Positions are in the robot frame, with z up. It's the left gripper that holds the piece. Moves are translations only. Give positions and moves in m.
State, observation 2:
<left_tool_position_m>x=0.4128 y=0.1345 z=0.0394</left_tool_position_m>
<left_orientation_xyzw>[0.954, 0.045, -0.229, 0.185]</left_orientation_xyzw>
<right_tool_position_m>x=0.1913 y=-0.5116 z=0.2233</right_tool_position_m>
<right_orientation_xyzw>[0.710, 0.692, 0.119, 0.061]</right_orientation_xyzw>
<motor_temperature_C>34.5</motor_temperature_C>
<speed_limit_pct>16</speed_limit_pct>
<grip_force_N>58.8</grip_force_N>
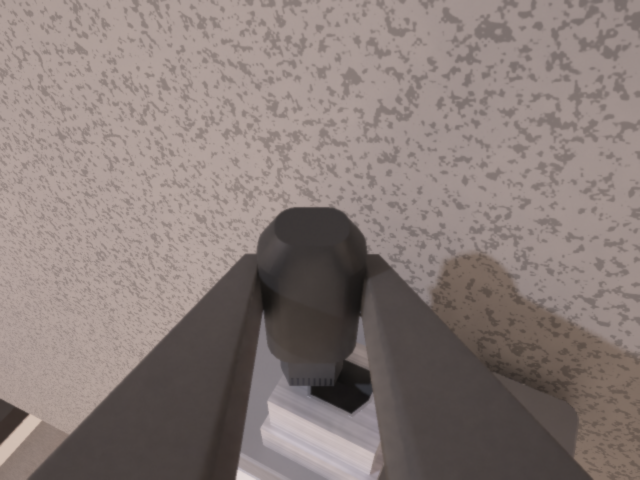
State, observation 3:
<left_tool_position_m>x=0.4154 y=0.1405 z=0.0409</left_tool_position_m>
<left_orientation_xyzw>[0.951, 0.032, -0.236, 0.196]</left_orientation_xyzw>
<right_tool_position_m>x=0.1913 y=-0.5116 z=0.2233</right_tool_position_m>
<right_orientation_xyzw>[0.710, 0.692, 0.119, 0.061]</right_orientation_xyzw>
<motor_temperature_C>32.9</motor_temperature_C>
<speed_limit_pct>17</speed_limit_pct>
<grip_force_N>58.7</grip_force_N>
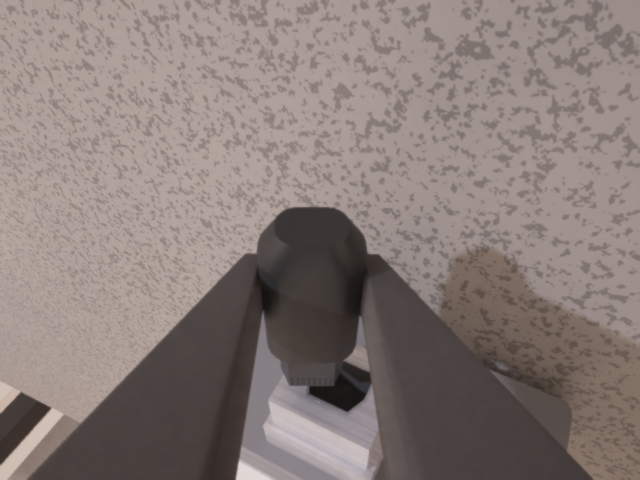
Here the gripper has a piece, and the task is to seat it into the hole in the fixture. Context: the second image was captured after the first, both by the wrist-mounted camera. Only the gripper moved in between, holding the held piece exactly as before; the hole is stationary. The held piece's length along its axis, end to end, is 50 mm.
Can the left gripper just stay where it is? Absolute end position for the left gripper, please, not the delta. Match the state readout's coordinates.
x=0.4154 y=0.1405 z=0.0409
